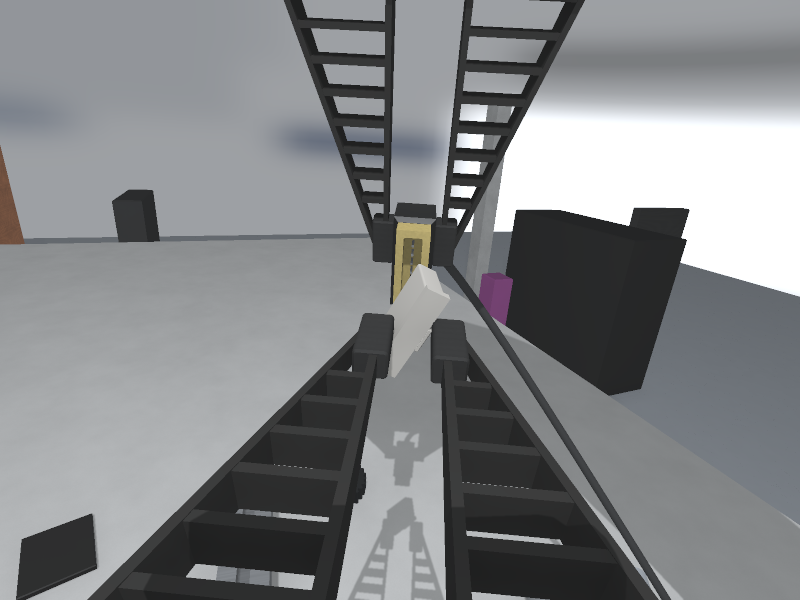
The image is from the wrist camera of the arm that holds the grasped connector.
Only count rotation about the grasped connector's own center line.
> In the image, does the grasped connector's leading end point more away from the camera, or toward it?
Away
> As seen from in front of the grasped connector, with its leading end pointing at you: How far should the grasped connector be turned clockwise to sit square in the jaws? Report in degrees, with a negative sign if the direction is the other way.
27
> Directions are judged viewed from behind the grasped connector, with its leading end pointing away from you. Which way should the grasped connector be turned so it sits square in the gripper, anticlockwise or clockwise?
Anticlockwise
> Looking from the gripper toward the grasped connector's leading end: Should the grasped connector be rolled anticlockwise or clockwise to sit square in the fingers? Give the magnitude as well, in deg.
Anticlockwise, 27 degrees
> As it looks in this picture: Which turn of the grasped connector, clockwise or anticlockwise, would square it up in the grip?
Anticlockwise
